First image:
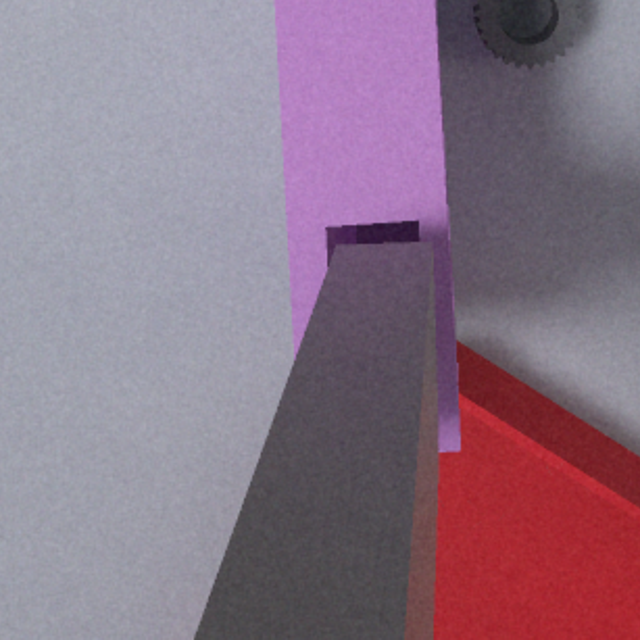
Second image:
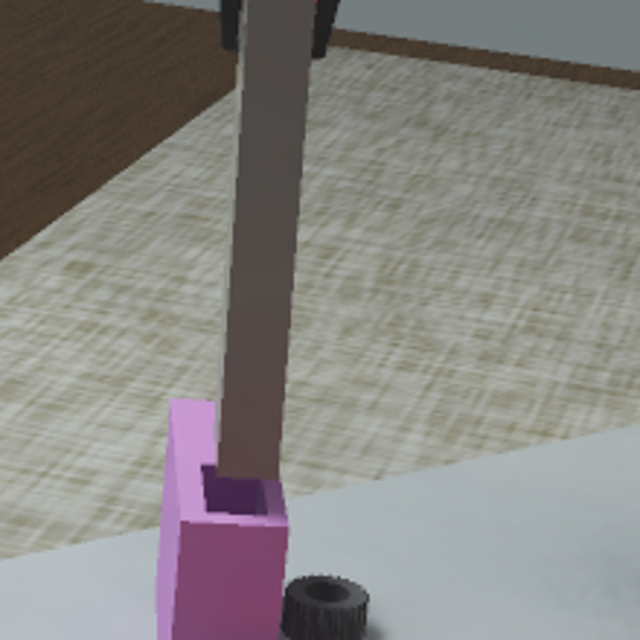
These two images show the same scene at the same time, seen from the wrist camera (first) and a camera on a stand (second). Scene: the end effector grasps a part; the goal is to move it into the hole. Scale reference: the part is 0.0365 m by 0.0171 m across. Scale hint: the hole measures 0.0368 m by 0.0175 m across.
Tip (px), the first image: [387, 347]
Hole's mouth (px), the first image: [377, 321]
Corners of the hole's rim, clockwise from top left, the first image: [325, 226], [418, 220], [429, 416], [336, 423]
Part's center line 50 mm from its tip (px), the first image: [358, 532]
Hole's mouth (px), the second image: [233, 489]
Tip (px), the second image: [245, 454]
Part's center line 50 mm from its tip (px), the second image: [257, 284]
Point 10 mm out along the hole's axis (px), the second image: [236, 456]
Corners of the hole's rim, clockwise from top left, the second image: [200, 463], [260, 467], [268, 516], [205, 512]
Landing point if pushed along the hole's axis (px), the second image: [242, 489]
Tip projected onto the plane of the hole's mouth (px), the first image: [390, 320]
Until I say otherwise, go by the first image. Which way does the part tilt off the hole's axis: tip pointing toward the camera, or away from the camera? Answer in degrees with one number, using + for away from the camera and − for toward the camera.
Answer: 0
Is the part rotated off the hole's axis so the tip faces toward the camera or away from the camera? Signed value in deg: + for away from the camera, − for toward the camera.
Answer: 0
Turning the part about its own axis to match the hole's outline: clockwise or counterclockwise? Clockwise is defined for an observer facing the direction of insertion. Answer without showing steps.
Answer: Counterclockwise
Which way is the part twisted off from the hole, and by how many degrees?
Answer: Clockwise, 2°
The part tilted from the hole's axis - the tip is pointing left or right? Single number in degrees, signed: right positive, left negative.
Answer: 1
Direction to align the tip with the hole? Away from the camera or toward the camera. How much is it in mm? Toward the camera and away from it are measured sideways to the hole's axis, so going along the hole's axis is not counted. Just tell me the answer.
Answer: 0 mm
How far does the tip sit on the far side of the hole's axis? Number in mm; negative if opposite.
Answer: 0
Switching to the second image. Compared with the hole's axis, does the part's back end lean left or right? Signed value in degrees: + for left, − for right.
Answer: 1
